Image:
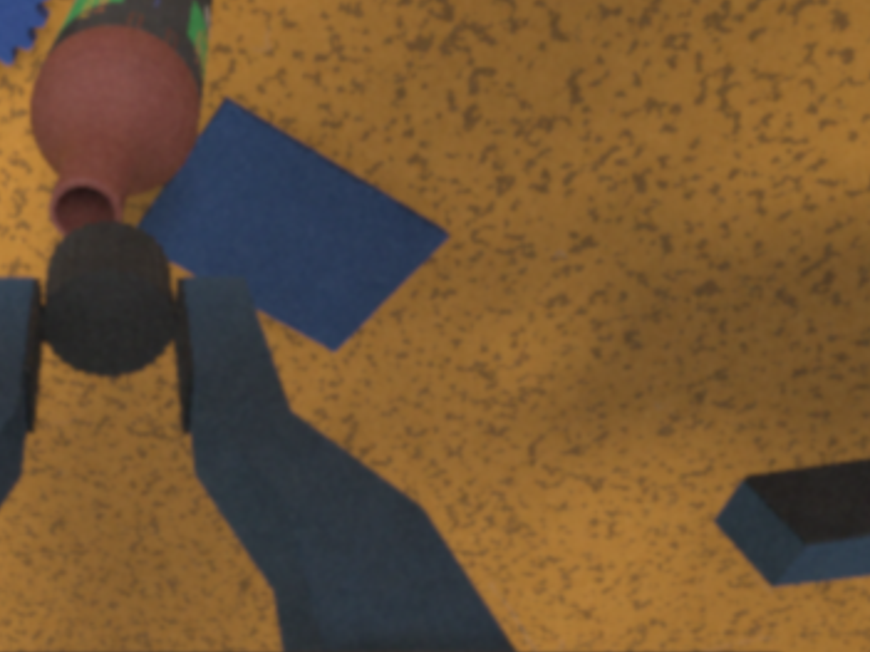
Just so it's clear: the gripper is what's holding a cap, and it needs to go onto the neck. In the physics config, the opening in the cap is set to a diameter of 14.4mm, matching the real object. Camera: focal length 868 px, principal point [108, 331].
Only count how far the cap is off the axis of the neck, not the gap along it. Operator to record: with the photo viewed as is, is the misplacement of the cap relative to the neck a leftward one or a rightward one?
Rightward
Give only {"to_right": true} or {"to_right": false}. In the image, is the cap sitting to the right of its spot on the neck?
{"to_right": true}
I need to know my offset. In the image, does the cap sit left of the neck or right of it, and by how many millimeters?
Right of it, 6.3 mm
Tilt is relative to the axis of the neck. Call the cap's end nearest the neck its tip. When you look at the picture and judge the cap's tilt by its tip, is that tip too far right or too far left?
The tip is too far left.
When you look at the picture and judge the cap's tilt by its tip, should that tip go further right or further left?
The tip should go further right.
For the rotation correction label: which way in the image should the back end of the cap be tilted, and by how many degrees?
Left, 7°
